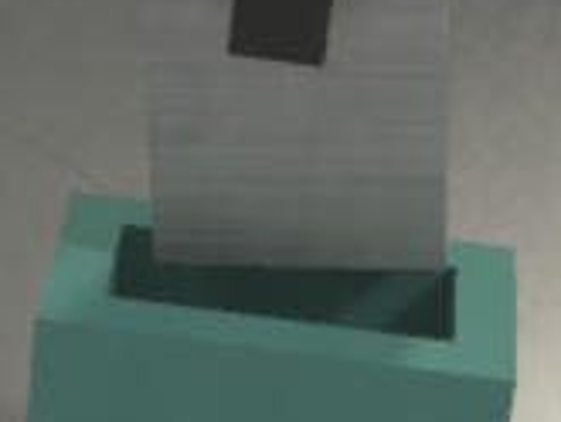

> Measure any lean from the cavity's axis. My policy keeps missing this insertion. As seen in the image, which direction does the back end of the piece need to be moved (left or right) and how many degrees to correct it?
Right, 8 degrees

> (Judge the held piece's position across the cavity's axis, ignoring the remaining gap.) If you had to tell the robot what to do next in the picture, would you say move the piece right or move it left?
I'd say move it left.

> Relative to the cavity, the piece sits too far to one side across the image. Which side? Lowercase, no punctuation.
right

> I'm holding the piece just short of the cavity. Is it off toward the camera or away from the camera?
It's off away from the camera.

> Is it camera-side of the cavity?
No.

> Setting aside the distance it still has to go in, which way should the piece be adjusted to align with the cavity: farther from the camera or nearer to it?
Nearer
